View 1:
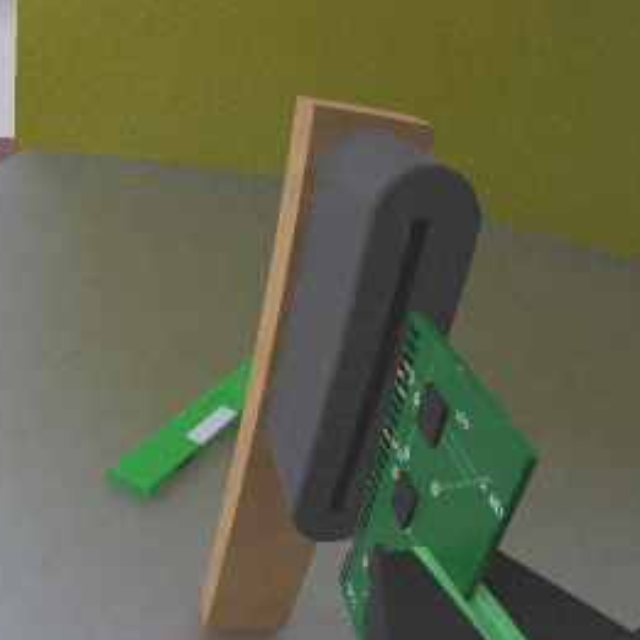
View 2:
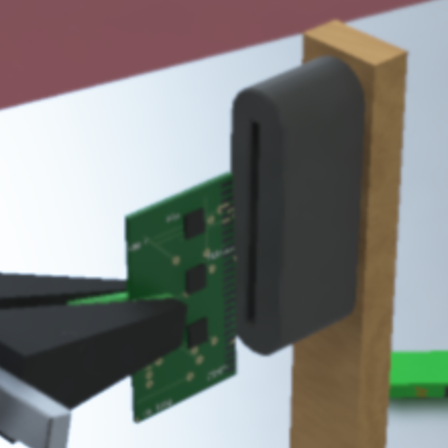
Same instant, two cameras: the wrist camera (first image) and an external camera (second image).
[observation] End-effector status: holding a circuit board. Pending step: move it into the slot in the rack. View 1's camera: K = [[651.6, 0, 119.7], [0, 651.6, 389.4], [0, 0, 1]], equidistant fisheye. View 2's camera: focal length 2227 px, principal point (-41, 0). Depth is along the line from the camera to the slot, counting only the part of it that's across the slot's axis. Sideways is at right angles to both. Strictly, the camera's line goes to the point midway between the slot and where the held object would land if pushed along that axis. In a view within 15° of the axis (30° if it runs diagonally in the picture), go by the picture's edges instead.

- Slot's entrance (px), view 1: (377, 386)
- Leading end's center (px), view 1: (377, 465)
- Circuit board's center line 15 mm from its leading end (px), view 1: (409, 532)
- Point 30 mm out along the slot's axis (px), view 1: (452, 522)
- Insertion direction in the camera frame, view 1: [0.00, -0.54, 0.84]
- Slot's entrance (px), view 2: (251, 225)
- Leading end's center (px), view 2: (233, 274)
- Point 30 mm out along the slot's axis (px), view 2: (154, 269)
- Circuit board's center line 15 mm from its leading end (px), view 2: (185, 296)
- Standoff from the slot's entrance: 6 mm
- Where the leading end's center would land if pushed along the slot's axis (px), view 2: (253, 265)
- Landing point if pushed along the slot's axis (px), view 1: (365, 440)
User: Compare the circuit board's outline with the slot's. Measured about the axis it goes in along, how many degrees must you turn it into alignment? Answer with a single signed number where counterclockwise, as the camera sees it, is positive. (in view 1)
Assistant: -4 degrees
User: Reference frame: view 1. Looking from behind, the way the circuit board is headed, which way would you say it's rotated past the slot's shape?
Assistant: Counterclockwise.
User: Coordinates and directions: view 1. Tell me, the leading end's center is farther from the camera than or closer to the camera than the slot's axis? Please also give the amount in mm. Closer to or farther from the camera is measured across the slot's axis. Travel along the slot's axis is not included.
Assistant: Farther, 8 mm
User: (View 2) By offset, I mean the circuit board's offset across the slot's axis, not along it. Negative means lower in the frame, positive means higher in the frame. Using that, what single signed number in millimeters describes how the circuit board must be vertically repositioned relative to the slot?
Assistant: +8 mm
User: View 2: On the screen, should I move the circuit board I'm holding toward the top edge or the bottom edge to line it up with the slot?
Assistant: top
